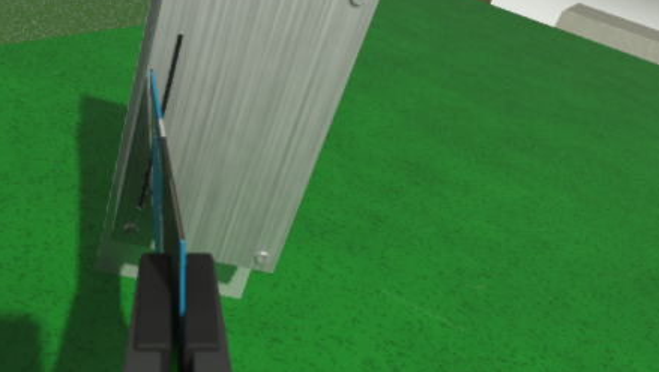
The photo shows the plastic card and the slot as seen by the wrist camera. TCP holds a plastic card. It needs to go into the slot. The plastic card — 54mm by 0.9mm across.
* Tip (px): (153, 159)
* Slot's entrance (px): (158, 128)
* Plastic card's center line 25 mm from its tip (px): (159, 201)
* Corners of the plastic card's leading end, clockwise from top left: (149, 73), (153, 73), (156, 232), (153, 232)
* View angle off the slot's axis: 21.9°
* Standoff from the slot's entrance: 3.7 mm
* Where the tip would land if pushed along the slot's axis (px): (153, 154)
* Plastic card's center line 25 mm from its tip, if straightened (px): (150, 198)
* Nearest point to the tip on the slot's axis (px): (158, 133)
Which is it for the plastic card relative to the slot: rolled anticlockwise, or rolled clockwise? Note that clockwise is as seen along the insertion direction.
Anticlockwise
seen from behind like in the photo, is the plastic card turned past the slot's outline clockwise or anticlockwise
anticlockwise
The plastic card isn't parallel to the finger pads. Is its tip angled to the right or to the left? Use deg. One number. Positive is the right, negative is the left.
-5.3
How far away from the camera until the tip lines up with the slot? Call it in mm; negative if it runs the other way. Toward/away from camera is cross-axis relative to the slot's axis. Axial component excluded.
-8.2
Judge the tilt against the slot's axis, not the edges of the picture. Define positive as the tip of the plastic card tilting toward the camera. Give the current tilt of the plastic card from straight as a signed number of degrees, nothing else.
2.0
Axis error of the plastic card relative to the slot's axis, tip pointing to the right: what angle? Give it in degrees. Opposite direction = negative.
-5.4
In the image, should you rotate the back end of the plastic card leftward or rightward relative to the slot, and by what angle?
Leftward, 5.4°
